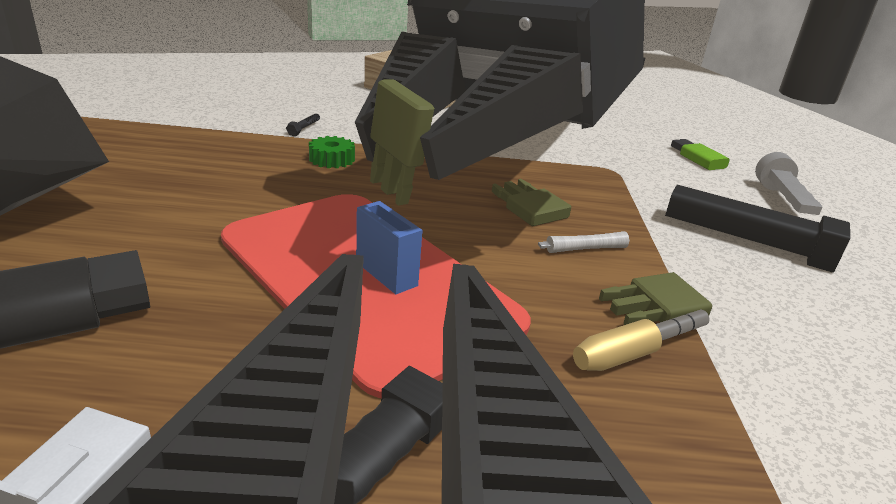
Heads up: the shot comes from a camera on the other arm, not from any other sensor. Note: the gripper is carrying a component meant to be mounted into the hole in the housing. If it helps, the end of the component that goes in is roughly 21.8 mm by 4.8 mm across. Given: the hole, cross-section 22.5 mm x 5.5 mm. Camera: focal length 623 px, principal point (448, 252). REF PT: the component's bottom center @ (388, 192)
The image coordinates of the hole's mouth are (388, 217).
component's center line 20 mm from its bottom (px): (397, 143)
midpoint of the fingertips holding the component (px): (396, 150)
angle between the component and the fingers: 69°
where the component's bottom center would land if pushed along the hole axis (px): (387, 218)
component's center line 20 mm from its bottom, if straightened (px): (390, 141)
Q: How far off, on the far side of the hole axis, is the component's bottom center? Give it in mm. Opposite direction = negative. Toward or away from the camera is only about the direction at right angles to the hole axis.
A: -0.6
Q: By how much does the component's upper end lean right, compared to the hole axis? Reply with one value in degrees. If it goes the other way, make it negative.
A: 7
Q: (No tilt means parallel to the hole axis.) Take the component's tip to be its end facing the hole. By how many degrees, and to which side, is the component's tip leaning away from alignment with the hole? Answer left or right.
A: 7 degrees, left
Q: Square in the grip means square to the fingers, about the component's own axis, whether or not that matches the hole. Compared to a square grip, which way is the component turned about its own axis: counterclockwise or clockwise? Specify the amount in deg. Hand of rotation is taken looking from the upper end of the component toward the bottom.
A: 14° clockwise
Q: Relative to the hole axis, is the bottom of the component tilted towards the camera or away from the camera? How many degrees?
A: 2° away
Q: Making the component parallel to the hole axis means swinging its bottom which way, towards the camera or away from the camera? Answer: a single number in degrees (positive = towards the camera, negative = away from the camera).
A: 2
